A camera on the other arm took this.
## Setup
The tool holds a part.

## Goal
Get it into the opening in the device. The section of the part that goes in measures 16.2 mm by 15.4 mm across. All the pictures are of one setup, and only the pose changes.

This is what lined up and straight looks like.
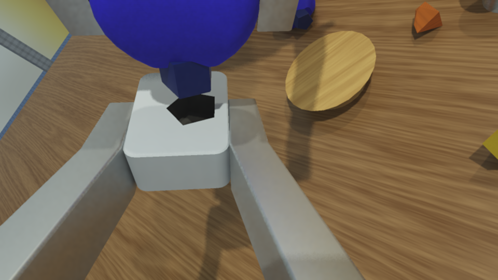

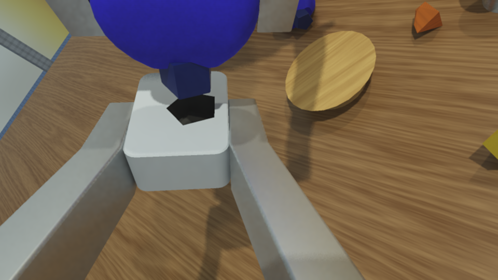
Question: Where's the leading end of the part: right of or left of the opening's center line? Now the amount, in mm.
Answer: left, 0.1 mm

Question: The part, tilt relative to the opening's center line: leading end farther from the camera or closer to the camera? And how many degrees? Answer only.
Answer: 0 deg

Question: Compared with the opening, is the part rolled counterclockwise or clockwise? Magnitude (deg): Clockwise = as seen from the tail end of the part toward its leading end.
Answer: 0 deg

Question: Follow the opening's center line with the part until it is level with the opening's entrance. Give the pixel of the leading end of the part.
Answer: [192, 107]

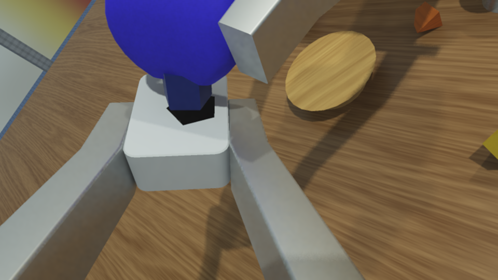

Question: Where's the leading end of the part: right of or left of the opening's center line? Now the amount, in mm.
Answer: left, 1.3 mm

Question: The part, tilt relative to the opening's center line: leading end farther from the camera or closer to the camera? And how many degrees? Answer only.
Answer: closer, 9 deg

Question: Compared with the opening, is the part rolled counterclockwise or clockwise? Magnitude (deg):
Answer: clockwise, 20 deg

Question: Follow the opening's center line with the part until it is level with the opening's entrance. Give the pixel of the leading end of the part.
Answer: [188, 103]

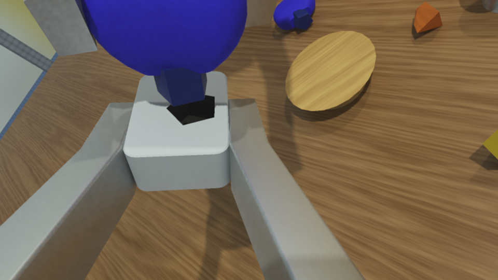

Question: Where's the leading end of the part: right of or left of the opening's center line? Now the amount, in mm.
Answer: left, 1.9 mm

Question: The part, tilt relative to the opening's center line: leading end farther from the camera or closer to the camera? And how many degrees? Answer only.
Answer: closer, 6 deg

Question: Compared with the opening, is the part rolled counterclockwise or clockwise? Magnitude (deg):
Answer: clockwise, 3 deg

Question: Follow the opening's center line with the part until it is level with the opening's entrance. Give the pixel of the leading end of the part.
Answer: [187, 110]

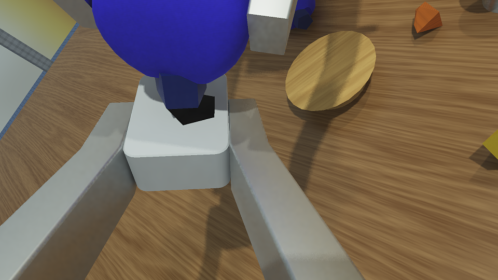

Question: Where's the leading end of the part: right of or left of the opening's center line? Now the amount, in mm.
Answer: left, 2.9 mm

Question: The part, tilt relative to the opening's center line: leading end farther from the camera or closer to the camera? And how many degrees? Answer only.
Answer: closer, 2 deg

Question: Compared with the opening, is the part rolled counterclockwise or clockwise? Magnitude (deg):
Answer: clockwise, 13 deg

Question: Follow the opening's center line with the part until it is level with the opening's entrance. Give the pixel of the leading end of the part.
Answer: [184, 107]

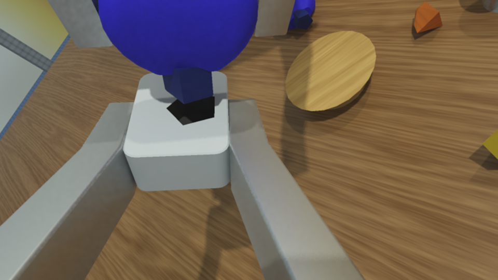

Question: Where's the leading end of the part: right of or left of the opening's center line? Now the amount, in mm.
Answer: right, 0.4 mm

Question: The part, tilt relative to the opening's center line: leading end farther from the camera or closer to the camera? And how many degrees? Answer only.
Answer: closer, 3 deg

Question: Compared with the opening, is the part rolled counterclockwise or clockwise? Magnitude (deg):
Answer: counterclockwise, 5 deg

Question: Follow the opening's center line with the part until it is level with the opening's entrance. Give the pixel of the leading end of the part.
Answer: [193, 102]

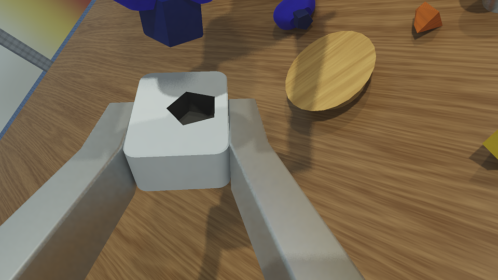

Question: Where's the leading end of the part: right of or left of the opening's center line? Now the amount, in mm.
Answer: left, 1.8 mm

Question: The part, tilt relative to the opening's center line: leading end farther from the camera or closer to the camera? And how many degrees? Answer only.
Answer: 0 deg

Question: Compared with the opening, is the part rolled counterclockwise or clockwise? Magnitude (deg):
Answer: counterclockwise, 13 deg

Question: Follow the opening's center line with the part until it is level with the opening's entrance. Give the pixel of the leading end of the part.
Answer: [187, 107]

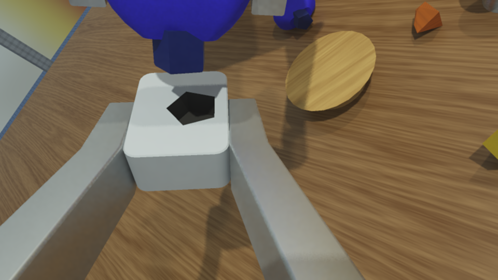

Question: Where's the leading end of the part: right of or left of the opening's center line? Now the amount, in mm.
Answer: left, 1.6 mm

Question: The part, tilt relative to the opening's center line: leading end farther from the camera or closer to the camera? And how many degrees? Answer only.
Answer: closer, 17 deg

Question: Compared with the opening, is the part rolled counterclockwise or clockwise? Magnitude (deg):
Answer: 0 deg

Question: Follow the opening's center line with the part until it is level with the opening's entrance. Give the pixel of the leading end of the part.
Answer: [187, 101]
